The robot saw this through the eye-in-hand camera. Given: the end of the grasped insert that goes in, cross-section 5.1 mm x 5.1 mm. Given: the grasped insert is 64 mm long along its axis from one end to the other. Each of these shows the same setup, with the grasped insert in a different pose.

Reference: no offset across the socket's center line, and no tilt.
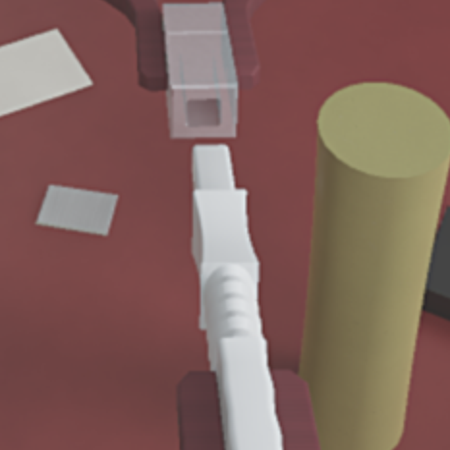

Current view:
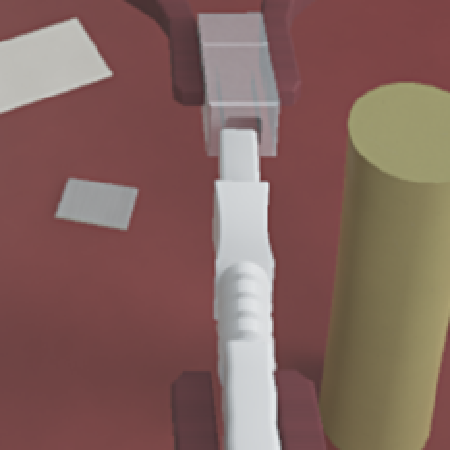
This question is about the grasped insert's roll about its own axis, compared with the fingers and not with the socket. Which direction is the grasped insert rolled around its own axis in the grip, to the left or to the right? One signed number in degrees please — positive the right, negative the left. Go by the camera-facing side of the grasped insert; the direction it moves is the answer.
0
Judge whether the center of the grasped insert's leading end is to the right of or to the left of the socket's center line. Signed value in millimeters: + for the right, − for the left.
-1.0
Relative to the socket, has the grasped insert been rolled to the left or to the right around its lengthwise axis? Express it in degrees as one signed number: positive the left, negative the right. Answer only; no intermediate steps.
0
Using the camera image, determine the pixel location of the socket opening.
(242, 131)
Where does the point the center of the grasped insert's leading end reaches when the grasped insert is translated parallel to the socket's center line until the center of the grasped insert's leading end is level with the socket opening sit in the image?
(235, 129)
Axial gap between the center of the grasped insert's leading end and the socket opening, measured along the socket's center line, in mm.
2.7 mm

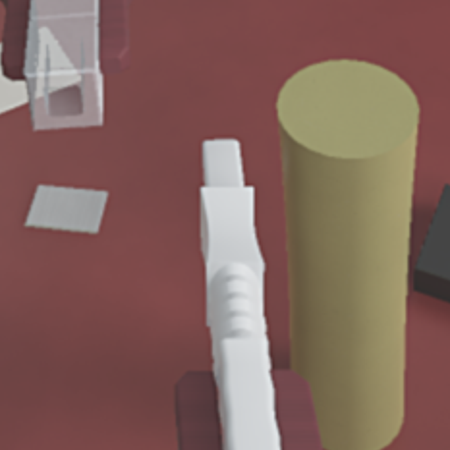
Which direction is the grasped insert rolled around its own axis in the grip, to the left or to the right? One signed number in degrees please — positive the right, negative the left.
-2
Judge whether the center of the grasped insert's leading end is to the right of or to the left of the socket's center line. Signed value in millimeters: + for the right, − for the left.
22.1
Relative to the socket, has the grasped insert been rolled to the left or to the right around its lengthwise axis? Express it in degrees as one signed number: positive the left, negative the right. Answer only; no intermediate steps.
-3
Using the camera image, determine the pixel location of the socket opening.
(63, 101)
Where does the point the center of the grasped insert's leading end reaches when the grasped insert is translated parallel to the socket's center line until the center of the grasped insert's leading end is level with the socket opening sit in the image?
(219, 145)
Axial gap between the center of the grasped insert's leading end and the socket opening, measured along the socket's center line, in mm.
1.6 mm

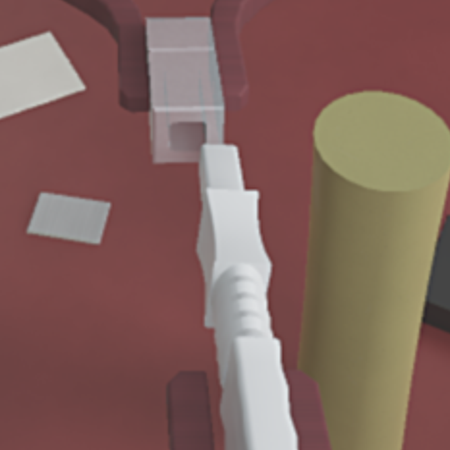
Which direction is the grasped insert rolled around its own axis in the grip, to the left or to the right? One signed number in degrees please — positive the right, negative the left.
6
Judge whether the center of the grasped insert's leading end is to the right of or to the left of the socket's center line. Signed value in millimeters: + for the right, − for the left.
3.8
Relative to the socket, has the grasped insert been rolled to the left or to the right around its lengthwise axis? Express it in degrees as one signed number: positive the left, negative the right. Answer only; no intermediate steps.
-6
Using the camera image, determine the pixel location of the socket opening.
(188, 136)
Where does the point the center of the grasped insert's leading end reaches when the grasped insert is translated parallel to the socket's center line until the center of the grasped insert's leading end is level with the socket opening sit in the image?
(217, 157)
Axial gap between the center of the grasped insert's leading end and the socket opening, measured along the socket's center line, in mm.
0.2 mm

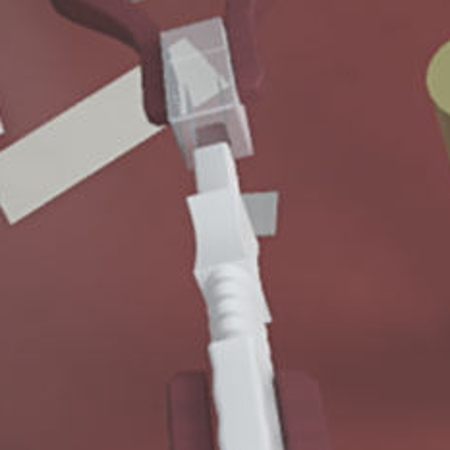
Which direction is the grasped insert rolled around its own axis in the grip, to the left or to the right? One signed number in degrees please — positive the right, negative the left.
-17
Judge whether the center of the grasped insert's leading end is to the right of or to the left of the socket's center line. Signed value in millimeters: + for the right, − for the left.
0.0
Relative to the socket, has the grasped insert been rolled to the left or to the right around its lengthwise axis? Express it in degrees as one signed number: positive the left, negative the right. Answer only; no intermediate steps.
0
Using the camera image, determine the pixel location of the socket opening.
(211, 139)
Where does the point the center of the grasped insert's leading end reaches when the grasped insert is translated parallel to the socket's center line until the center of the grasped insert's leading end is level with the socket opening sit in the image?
(211, 139)
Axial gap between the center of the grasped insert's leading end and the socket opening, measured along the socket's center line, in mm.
4.3 mm
